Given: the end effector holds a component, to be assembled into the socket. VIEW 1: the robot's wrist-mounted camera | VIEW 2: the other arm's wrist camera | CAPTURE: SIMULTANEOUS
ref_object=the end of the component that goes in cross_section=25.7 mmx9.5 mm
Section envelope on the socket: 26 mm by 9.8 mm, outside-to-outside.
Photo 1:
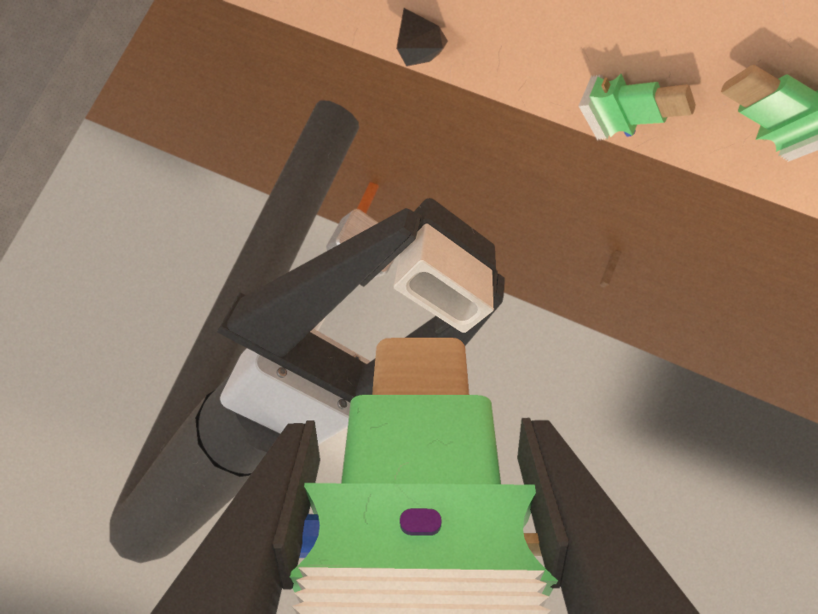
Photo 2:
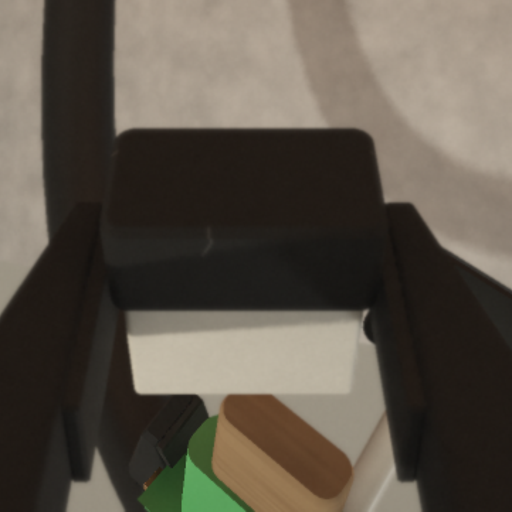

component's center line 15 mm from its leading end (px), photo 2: [276, 477]

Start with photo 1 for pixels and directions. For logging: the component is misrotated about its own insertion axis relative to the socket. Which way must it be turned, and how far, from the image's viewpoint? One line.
clockwise 38 degrees

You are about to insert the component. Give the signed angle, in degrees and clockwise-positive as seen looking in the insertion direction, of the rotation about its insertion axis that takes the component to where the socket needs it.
+38°
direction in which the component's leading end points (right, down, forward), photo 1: [0.02, -0.70, 0.71]

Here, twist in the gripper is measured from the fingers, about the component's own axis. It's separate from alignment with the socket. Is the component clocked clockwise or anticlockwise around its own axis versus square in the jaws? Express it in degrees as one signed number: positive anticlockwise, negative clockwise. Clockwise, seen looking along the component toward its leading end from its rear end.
0
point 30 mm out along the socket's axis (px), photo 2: [243, 445]

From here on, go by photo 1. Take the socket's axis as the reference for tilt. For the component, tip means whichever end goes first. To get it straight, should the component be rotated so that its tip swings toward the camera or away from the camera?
Away from the camera

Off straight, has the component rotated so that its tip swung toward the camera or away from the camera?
Toward the camera

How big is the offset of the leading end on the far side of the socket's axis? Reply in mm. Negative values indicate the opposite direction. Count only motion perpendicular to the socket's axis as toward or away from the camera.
-4

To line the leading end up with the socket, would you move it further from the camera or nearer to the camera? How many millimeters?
4 mm further
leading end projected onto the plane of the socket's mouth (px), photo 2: [291, 344]

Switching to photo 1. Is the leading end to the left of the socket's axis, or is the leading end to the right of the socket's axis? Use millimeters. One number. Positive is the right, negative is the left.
-6

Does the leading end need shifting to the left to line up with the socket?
no
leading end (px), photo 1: [420, 348]
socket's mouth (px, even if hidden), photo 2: [243, 345]
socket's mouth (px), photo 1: [443, 299]
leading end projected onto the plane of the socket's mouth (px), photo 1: [427, 287]
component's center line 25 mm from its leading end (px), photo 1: [420, 422]
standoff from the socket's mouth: 28 mm

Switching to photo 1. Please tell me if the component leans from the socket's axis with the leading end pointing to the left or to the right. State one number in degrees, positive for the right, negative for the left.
-5
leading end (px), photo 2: [286, 437]
